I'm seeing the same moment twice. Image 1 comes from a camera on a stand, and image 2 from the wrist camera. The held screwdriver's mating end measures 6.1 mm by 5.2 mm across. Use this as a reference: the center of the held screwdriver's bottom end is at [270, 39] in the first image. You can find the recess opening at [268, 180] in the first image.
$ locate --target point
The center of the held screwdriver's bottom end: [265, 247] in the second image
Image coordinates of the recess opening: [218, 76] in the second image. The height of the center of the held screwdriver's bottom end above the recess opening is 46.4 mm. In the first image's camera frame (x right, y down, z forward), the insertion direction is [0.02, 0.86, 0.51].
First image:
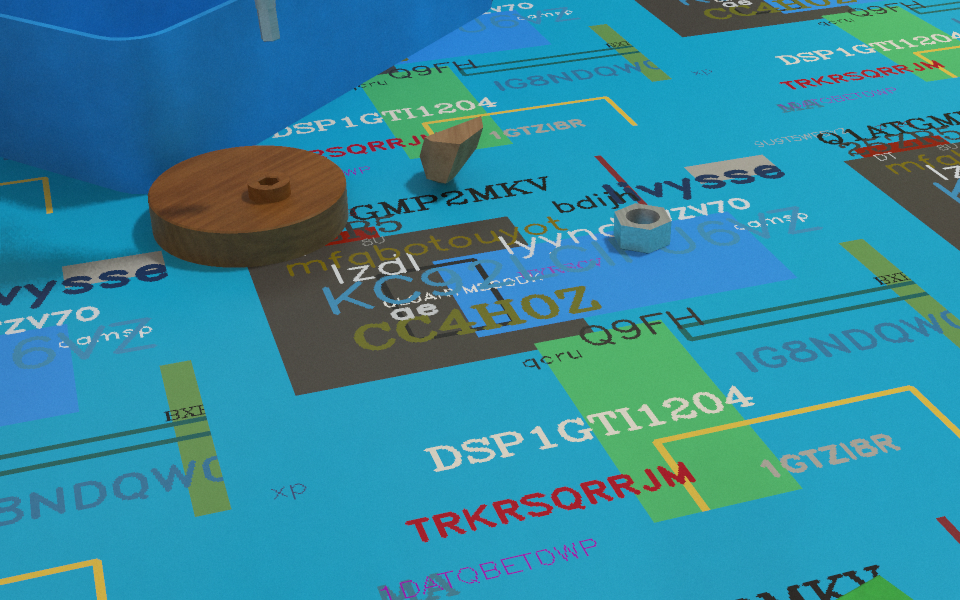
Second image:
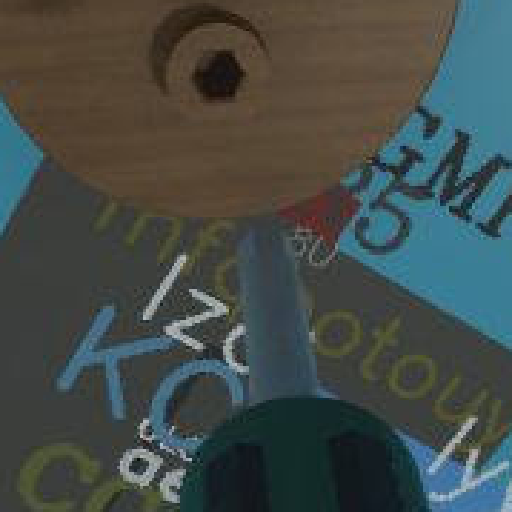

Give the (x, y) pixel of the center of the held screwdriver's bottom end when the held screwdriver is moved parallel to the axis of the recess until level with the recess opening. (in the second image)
[249, 98]

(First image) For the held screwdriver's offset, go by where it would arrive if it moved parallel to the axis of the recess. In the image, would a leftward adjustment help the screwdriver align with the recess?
Yes

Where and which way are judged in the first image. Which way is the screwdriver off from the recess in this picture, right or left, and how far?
Right, 5.0 mm

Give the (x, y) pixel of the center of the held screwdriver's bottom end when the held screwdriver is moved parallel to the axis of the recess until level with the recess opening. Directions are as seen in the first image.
[284, 178]

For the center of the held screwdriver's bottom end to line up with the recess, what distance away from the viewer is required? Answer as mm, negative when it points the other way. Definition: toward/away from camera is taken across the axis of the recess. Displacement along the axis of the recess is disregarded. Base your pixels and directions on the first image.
-0.4

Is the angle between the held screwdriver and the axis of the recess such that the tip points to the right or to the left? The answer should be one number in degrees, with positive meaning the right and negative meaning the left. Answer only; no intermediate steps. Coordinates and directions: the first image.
3

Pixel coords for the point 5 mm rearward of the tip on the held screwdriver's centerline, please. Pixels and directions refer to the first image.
[268, 23]

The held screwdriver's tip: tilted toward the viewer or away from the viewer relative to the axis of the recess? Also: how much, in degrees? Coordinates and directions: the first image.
4° toward

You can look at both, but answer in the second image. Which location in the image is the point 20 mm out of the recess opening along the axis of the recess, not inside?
[221, 132]

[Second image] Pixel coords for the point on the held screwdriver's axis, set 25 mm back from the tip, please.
[277, 337]

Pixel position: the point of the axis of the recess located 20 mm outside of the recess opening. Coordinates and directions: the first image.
[262, 122]

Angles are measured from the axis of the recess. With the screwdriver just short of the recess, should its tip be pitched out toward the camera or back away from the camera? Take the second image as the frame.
Out toward the camera
